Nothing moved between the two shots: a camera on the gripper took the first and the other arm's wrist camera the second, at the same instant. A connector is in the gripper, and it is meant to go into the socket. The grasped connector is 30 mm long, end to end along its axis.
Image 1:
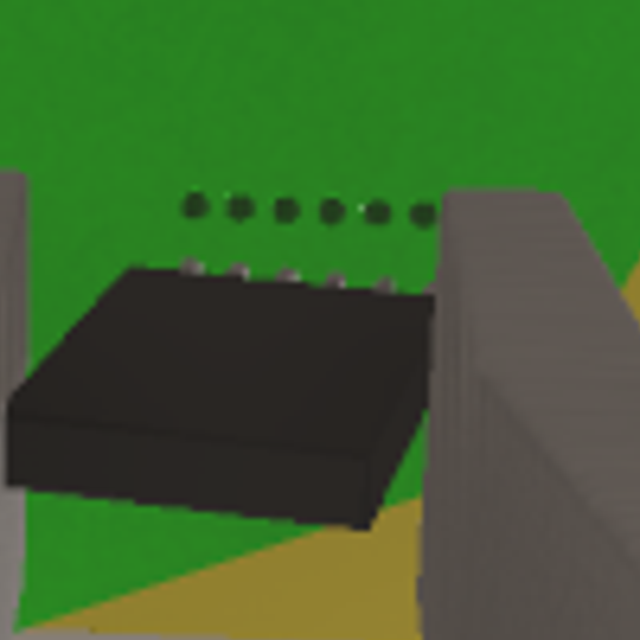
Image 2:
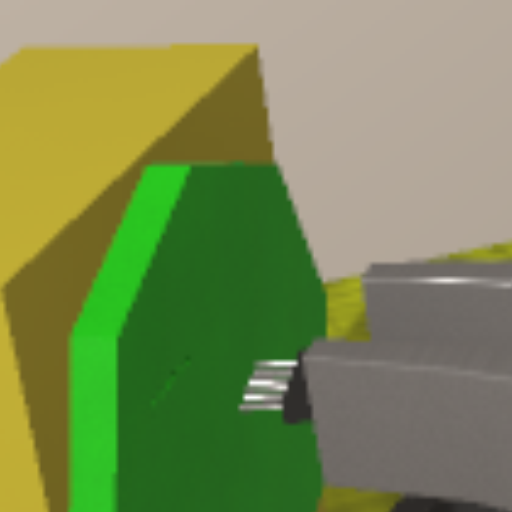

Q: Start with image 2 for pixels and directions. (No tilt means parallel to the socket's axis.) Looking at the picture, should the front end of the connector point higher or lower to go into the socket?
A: higher
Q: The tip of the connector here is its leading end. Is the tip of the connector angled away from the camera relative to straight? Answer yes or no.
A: no
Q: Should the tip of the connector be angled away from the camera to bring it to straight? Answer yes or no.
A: yes
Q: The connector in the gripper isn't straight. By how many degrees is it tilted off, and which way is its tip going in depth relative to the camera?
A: 10°, tip toward the camera
